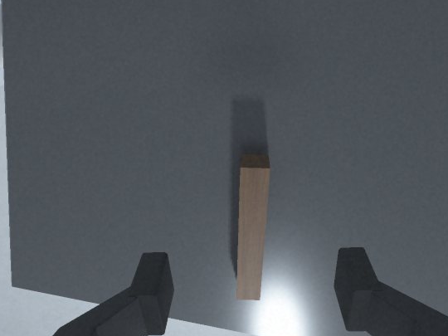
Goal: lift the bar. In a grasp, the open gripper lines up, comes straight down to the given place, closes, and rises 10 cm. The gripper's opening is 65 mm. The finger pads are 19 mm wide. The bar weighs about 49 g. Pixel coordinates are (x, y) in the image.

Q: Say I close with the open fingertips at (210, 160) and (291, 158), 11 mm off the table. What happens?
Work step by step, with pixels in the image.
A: Way in: clear.
The fingers overlap it by 13 mm from their tips.
Width at the pads: 23 mm
Once gripped, the pads press on it head-on.
Weight: about 49 g
Center of mass: (251, 233), 71 mm horizontally from the middle of where it's gripped
The pads can hold that.
Answer: It's held firmly, and lifts cleanly.
